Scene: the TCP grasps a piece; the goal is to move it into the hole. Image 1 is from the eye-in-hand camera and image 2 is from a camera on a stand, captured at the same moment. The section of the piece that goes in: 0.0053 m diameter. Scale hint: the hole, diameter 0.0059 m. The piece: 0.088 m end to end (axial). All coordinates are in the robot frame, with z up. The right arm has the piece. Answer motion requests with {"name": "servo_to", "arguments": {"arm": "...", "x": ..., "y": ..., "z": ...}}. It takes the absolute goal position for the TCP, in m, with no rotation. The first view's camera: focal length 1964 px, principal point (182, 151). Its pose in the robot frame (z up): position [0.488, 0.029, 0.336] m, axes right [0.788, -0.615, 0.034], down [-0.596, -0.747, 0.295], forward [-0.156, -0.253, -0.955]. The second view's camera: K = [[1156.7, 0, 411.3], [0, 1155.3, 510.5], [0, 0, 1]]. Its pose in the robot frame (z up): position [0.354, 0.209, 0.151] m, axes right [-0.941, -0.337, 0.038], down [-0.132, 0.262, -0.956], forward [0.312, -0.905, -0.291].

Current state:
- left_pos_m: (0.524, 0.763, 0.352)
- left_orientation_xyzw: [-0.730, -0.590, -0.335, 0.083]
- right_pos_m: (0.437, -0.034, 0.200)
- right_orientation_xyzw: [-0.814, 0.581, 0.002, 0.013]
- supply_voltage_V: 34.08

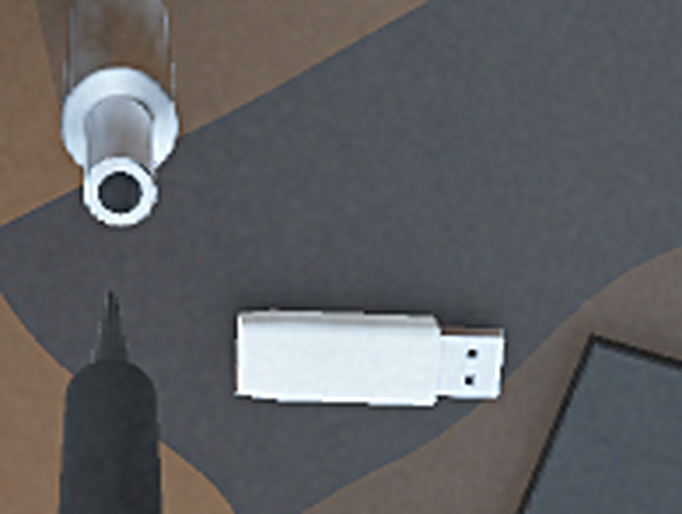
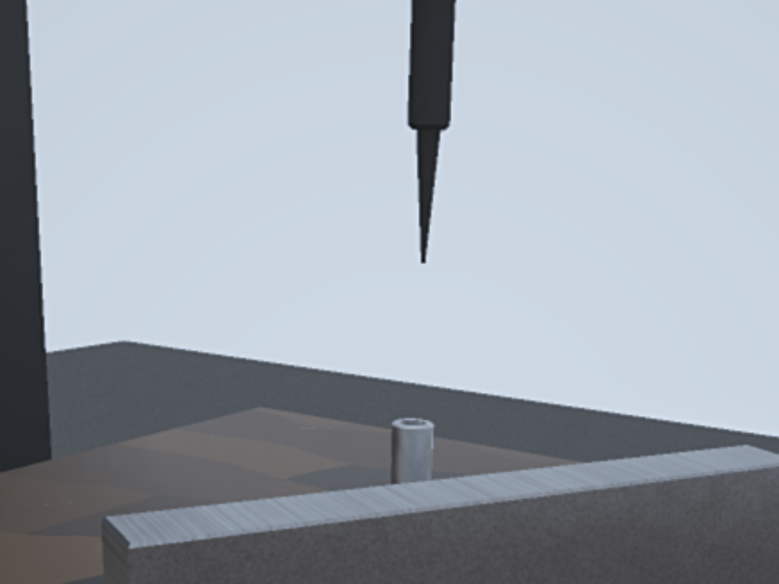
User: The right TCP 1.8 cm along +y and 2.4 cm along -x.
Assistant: {"name": "servo_to", "arguments": {"arm": "right", "x": 0.413, "y": -0.016, "z": 0.200}}
